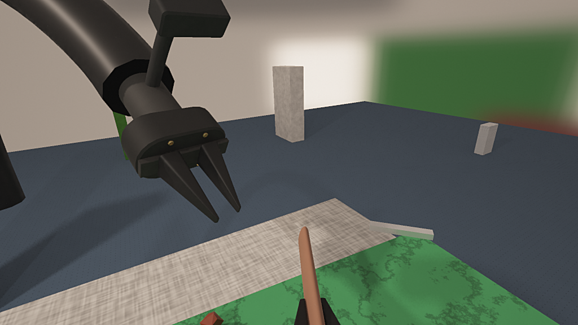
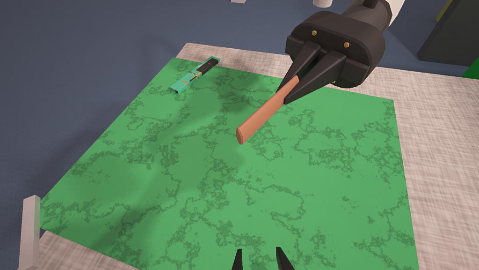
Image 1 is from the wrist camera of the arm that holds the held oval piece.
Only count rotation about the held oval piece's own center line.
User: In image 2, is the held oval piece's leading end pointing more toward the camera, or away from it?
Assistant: toward
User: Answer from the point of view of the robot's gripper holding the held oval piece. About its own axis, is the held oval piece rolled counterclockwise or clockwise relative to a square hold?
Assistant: clockwise
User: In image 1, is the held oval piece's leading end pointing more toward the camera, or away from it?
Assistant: away
